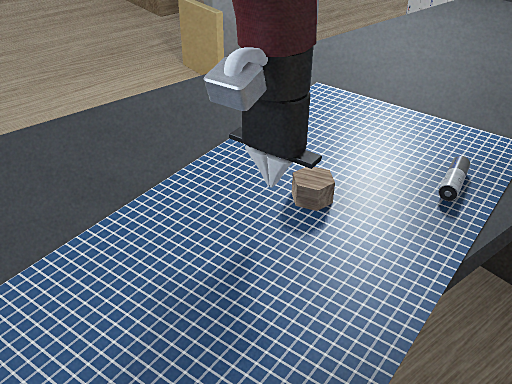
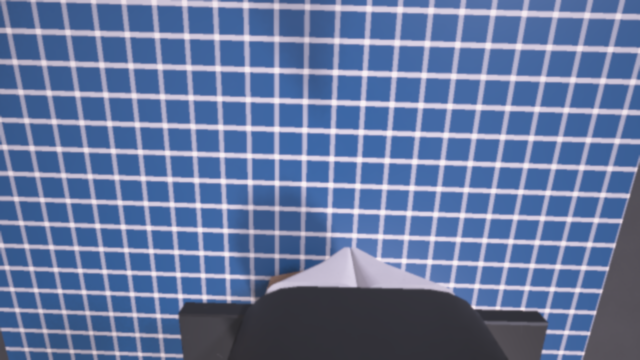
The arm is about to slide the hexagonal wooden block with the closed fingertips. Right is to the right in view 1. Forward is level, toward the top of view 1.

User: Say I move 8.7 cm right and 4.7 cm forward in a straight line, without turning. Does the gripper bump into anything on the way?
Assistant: No.
